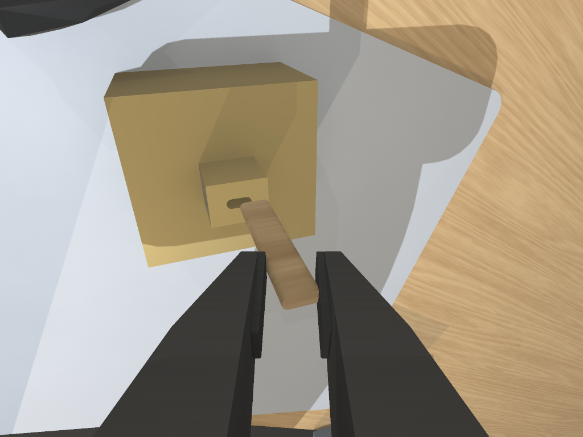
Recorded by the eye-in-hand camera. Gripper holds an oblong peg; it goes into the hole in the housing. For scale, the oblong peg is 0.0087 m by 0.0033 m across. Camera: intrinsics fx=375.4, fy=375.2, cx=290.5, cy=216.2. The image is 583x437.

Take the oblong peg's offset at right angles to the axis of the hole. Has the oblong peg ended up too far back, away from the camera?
No
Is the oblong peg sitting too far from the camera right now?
No
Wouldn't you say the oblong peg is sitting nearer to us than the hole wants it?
Yes
